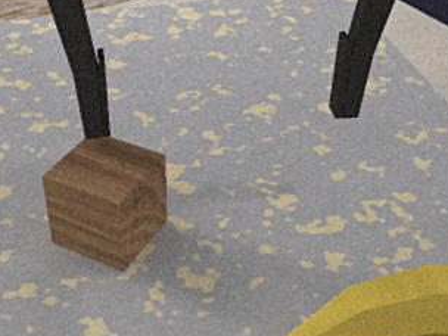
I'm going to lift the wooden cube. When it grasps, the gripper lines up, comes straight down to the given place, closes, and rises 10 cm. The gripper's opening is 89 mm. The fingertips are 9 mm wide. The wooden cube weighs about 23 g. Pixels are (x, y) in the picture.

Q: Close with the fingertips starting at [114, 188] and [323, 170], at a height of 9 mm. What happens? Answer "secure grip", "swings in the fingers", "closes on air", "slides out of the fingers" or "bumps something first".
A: bumps something first
